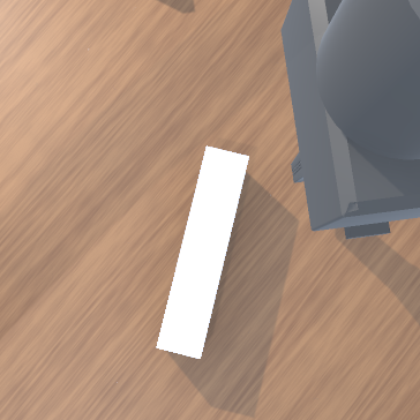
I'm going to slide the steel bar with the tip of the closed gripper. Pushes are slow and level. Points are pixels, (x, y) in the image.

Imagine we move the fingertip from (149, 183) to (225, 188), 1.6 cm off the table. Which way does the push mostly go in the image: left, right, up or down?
right

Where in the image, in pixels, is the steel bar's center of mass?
(202, 252)

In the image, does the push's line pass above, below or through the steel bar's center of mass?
Above it

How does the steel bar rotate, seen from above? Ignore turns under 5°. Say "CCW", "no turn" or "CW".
CW
